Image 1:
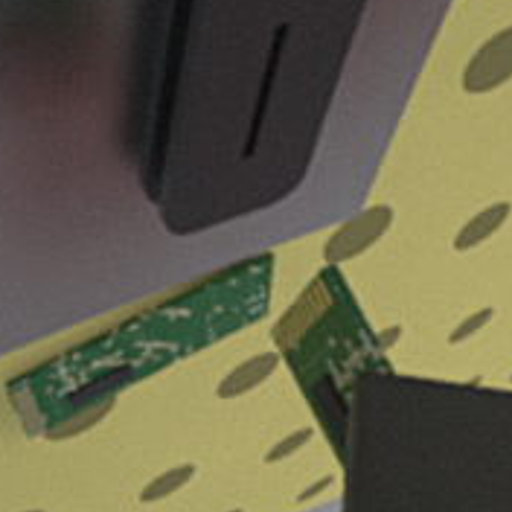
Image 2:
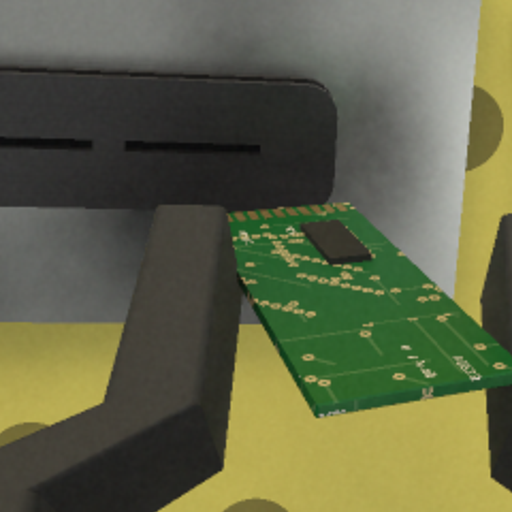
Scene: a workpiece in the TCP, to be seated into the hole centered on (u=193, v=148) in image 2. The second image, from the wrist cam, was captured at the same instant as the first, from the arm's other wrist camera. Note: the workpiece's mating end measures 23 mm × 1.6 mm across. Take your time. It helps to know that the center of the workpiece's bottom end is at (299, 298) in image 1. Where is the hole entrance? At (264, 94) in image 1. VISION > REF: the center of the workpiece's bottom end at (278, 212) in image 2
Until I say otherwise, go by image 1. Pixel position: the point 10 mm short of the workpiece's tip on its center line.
(336, 368)

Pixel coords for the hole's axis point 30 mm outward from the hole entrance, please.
(399, 272)

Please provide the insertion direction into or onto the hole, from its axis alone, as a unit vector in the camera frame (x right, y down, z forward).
[-0.57, -0.78, 0.26]

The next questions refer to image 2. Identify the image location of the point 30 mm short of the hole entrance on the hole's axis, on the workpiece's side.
(180, 202)

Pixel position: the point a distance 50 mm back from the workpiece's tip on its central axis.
(401, 364)

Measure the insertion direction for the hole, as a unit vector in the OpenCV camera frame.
[-0.11, -0.26, 0.96]

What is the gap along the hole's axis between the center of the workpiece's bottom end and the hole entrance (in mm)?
21.2 mm

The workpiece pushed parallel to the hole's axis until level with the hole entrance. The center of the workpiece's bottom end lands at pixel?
(275, 174)

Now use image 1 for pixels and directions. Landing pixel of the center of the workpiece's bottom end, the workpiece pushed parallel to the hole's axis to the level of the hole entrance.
(216, 180)

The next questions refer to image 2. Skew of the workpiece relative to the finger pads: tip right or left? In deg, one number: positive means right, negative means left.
-21

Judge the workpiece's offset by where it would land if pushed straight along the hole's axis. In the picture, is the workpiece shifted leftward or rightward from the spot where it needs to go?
It's shifted rightward.

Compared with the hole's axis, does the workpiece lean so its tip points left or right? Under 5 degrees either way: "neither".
Left

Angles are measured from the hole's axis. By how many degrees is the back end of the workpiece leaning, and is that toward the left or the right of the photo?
14°, toward the right.

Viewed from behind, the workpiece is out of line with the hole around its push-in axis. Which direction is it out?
Counterclockwise

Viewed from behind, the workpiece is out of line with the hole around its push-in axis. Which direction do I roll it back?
Clockwise

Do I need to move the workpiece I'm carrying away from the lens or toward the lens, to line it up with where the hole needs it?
I need to move it toward the lens.

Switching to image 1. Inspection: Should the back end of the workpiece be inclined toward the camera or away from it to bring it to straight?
The back end should be inclined 12° toward the camera.

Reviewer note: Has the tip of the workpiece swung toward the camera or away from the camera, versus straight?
The tip has swung 12° toward the camera.
